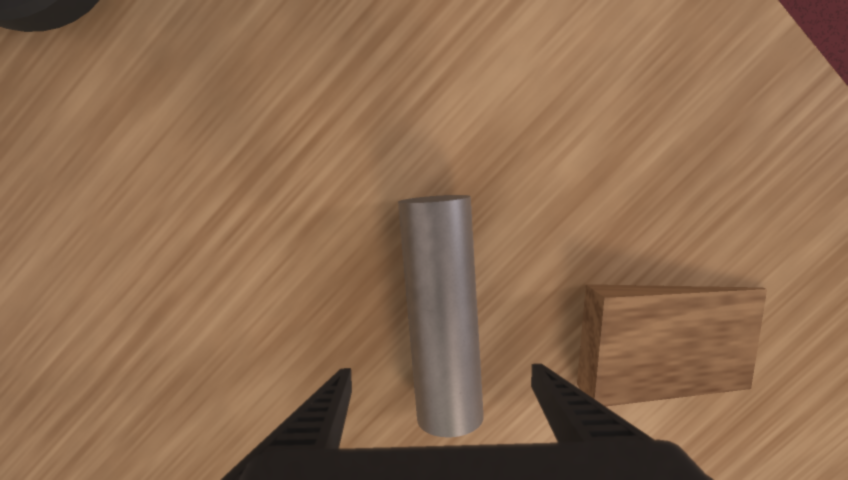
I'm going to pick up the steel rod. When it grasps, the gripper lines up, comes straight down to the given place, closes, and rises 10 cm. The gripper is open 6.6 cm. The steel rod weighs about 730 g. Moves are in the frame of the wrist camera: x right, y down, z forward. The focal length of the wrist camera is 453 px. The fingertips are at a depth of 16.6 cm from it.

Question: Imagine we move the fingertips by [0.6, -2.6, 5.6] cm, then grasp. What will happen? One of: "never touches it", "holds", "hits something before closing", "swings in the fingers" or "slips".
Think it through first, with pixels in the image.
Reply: Open fingertips: [381, 291] and [516, 288]
Their height above the table: 0.9 cm
Way in: clear.
The fingers overlap it by 2.4 cm from their tips.
Width at the pads: 3.2 cm
Once gripped, the pads press on it head-on.
Weight: about 730 g
Center of mass: [442, 312], 0.9 cm horizontally from the middle of where it's gripped
The pads can hold that.
Answer: holds

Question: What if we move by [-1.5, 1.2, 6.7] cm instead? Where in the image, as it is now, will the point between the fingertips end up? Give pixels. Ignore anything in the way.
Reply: [408, 360]

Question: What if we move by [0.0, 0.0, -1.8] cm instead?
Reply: [444, 394]

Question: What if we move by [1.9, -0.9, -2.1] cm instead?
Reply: [503, 369]

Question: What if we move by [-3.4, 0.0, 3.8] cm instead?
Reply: [364, 351]
